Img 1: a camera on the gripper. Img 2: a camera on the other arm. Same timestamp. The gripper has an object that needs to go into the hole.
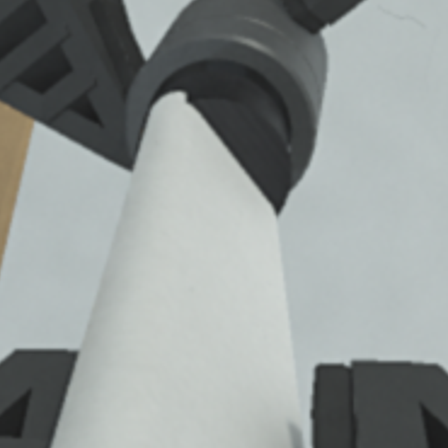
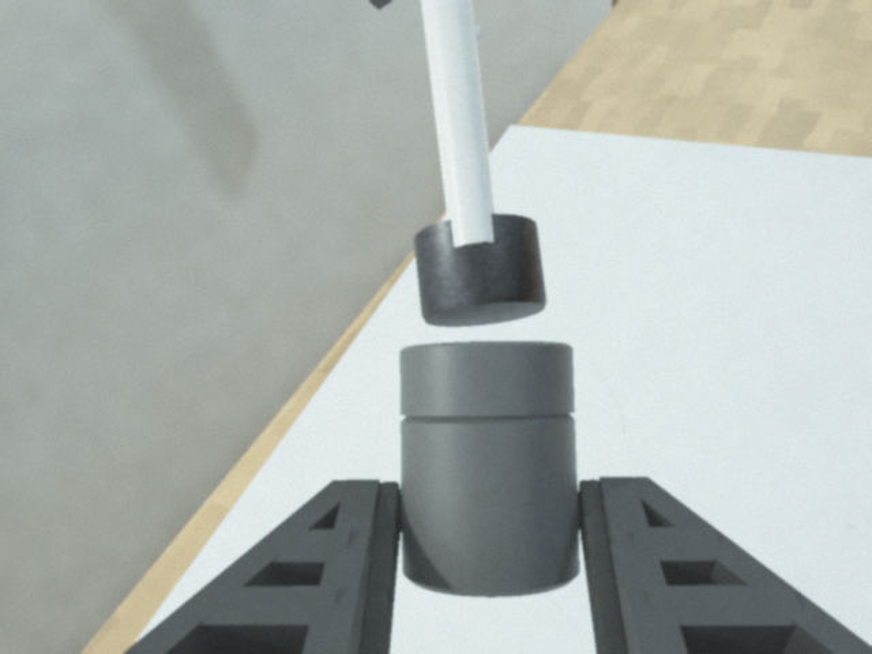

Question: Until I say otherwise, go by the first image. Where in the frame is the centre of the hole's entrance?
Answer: (218, 129)
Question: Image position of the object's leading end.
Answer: (213, 140)
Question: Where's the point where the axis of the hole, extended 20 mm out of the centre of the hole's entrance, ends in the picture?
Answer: (186, 207)
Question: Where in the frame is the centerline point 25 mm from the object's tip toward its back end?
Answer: (207, 248)
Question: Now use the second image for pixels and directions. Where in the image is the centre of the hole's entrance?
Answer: (485, 346)
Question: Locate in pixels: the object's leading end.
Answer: (484, 315)
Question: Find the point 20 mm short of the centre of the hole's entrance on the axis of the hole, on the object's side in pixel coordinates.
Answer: (481, 165)
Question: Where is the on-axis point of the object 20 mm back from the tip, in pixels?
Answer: (464, 141)
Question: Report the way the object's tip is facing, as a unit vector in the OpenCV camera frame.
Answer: [0.10, 0.98, -0.15]
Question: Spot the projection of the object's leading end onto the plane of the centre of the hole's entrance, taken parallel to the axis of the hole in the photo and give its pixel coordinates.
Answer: (485, 346)
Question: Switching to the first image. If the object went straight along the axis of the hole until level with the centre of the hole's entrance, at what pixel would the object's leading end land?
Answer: (218, 129)
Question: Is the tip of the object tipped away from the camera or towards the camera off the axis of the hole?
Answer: Away
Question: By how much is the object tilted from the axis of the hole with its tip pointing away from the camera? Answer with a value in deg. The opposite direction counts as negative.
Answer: 3
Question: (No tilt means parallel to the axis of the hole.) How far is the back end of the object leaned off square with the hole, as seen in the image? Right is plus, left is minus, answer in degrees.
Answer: 6°
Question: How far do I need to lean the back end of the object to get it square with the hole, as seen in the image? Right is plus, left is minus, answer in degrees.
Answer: -6°
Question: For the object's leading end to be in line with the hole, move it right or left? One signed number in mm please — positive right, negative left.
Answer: 0.0
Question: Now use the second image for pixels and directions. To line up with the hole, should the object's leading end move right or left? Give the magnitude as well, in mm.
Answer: 0.0 mm
